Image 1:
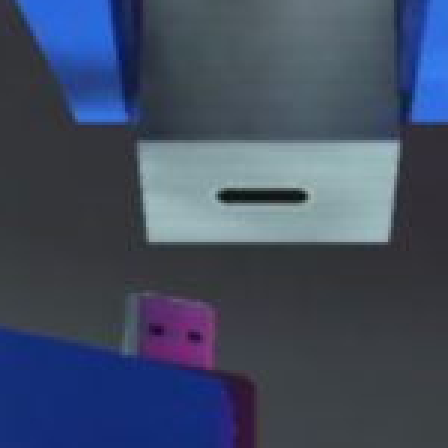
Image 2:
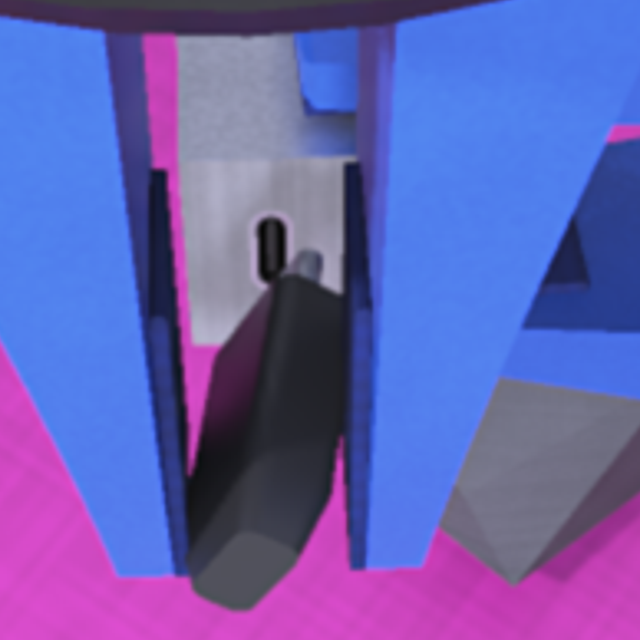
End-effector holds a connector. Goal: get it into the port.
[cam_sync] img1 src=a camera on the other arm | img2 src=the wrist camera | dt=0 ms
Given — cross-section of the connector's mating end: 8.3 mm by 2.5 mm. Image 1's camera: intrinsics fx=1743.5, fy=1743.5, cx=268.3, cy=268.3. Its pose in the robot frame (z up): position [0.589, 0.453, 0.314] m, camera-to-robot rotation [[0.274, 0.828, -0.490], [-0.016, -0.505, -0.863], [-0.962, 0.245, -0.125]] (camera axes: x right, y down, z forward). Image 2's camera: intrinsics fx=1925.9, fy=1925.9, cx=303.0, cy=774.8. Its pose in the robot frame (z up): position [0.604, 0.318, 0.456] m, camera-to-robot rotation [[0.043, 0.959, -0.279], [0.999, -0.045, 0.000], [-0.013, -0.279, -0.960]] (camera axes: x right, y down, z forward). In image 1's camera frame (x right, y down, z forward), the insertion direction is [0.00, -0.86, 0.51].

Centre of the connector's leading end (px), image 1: (170, 301)
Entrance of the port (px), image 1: (262, 195)
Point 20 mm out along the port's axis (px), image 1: (261, 389)
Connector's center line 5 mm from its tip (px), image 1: (168, 355)
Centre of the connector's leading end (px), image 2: (294, 277)
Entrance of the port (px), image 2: (271, 251)
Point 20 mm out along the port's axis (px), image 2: (278, 406)
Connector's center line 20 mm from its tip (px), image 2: (265, 446)
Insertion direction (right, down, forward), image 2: [-0.04, -0.85, 0.53]
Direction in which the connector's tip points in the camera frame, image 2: [0.12, -0.84, 0.53]
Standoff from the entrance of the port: 12.3 mm
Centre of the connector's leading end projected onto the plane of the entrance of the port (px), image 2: (289, 183)
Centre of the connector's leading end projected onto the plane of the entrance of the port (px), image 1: (173, 185)

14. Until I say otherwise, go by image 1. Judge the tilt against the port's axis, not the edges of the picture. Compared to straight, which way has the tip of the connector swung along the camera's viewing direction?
Toward the camera

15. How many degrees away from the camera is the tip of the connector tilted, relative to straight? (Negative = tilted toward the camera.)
-9°

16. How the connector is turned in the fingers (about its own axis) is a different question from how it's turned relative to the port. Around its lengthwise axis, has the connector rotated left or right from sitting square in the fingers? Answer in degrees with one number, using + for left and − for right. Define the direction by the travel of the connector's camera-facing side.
-30

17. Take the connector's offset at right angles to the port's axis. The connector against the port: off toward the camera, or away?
toward the camera

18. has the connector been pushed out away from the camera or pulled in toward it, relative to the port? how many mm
pulled in toward the camera, 1.5 mm

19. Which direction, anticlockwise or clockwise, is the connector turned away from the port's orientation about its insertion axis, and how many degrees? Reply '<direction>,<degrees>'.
clockwise,30

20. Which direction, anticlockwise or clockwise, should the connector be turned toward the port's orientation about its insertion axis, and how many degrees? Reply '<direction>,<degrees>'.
anticlockwise,30

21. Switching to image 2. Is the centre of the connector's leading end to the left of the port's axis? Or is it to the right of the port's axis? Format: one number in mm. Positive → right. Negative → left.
2.0

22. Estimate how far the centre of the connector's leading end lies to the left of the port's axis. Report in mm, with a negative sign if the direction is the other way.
-2.0
